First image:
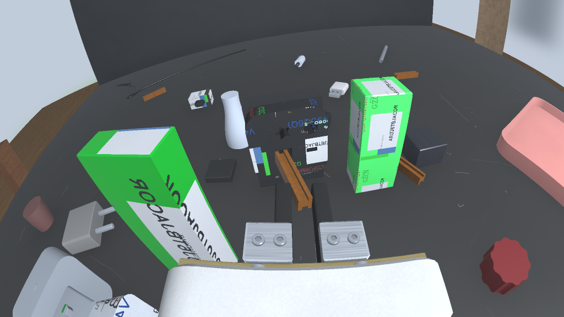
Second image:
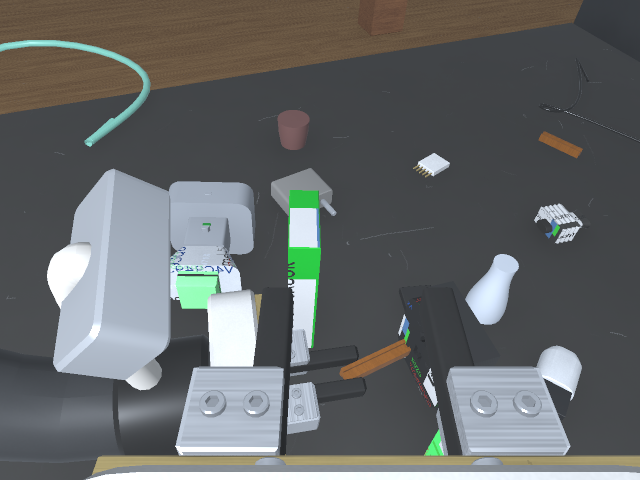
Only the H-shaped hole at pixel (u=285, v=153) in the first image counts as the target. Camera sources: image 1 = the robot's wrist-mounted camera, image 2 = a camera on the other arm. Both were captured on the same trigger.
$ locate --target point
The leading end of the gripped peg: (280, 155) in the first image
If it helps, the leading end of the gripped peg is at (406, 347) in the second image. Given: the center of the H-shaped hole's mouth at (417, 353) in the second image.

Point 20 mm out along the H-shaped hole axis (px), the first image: (290, 176)
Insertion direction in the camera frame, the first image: [-0.12, -0.63, 0.77]
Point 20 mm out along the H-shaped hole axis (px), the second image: (383, 362)
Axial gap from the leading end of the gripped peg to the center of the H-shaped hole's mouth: 6.3 mm
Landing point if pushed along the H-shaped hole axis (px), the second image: (416, 344)
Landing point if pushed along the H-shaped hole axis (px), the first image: (279, 149)

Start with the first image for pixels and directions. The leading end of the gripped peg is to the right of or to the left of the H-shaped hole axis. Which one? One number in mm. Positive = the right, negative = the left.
-3.1

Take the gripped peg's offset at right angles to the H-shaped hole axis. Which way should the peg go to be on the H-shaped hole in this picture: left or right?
right

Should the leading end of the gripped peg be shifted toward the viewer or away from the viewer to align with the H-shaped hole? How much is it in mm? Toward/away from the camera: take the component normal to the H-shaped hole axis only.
4.6 mm away

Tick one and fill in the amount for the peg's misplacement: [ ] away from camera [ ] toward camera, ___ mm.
Toward camera, 4.6 mm

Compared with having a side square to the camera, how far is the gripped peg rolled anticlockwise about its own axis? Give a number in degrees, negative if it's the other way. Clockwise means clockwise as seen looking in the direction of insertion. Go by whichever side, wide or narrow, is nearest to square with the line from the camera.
-20

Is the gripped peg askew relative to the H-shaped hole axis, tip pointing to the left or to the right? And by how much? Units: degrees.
10° left

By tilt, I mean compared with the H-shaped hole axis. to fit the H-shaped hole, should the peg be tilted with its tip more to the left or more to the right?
right

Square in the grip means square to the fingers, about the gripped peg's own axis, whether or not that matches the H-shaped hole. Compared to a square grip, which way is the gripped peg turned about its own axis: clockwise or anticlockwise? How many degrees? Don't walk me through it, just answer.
0°

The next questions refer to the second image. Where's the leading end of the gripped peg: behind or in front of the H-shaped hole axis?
In front

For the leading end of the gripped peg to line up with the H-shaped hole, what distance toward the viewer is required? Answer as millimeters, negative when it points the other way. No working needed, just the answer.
-2.6

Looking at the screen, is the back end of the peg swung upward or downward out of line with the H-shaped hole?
downward

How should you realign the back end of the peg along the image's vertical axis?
Tilt it up
